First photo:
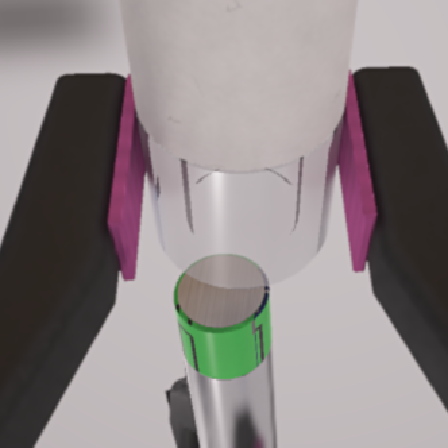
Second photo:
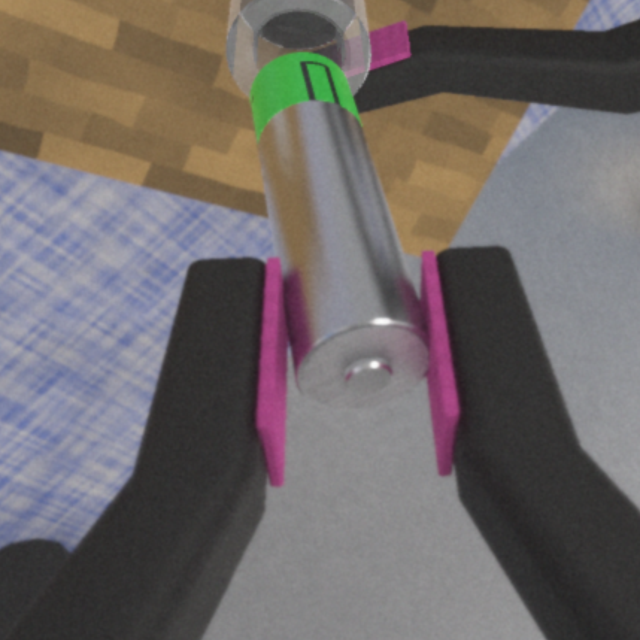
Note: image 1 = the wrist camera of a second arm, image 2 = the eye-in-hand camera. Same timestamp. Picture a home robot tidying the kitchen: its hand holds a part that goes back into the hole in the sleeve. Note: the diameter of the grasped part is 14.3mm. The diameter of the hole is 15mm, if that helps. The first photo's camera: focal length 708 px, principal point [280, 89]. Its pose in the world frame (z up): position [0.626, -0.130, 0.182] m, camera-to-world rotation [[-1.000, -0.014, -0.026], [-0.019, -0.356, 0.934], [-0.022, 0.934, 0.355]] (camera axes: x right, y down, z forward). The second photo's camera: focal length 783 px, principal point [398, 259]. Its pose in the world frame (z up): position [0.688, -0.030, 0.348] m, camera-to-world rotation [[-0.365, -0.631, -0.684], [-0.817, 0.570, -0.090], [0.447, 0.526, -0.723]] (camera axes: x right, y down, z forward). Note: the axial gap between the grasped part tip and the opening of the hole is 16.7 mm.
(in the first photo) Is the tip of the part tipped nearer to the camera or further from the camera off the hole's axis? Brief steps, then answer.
Tip at [221, 289]
30 mm back along its center line: [234, 398]
If it were straight, that would be at [226, 379]
The difference has a component of 19.4 px nearer to the camera
At about 5.66 px/mm, that's 19.4 / 5.66 = 3.4 mm
Its tail end leans asin(3.4 / 30) = 7° that way, so its tip points further from the camera
So: Further

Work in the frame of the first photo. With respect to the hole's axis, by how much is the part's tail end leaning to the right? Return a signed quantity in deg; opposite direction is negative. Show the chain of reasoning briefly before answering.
Tip at [221, 289]
30 mm back along its center line: [234, 398]
If it were straight, that would be at [226, 379]
The difference has a component of 7.1 px to the right
At about 5.73 px/mm, that's 7.1 / 5.73 = 1.2 mm
Its tail end leans asin(1.2 / 30) = 2° that way, so its tip points to the left
So: +2

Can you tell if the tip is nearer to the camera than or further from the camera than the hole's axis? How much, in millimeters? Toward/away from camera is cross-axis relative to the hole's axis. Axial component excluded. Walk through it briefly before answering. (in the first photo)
The first photo: tip at [221, 289], hole at [242, 213]
The second photo: tip at [299, 95], hole at [299, 57]
Let g be the gap along the axis, d the offset away from the first photo's camera, and s the offset to the right in the first photo
s ≈ -3.4 mm
In the first photo it looks 11.1 mm out along the axis: 0.6 g - 0.8 d - 0.02 s = 11.1
In the second photo it looks 5.3 mm out along the axis: 0.51 g + 0.32 d + 0.8 s = 5.3
Solving: g = 16.6 mm, d = -1.4 mm
So: 1.4 mm nearer
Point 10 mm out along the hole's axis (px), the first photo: [243, 255]
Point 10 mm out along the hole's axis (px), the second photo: [300, 91]
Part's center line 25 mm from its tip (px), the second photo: [327, 208]
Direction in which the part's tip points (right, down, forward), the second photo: [-0.22, -0.69, 0.69]
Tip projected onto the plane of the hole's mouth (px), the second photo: [298, 36]
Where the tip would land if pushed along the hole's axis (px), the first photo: [217, 222]

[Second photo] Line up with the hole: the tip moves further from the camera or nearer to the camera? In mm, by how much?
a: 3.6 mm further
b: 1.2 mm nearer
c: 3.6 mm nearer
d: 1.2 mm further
a

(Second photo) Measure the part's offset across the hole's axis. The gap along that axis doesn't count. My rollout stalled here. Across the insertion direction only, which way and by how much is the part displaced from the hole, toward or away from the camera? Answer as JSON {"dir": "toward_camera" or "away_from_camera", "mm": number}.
{"dir": "toward_camera", "mm": 3.6}
